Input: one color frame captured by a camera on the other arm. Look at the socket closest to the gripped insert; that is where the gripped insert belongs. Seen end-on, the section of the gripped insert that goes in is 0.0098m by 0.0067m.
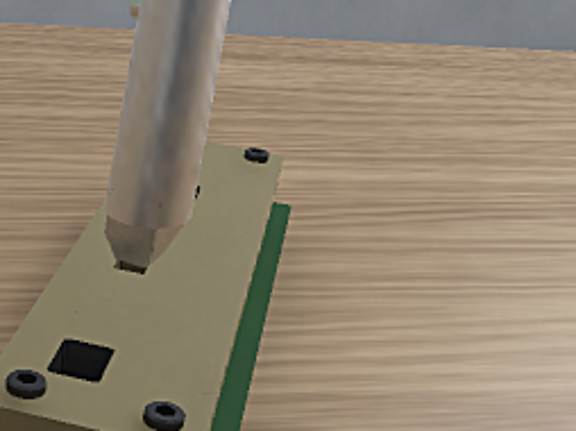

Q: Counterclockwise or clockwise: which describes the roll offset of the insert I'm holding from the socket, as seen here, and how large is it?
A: Clockwise, 13°.
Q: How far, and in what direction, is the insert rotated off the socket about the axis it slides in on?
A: 13 degrees clockwise
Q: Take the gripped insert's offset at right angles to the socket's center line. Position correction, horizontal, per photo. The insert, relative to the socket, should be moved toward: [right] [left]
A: Left
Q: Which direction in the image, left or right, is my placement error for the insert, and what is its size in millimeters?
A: Right, 5.2 mm
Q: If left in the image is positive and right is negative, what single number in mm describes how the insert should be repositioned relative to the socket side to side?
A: +5.2 mm
